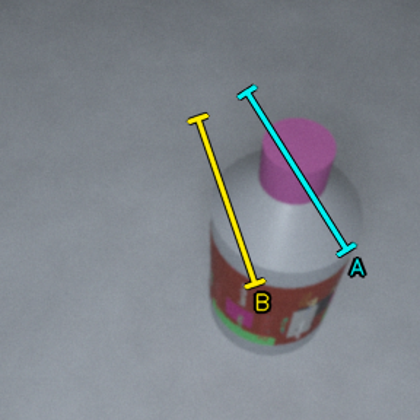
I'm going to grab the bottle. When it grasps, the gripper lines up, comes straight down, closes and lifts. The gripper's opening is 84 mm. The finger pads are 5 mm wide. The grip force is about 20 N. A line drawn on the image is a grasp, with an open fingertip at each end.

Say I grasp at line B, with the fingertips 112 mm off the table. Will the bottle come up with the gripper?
No
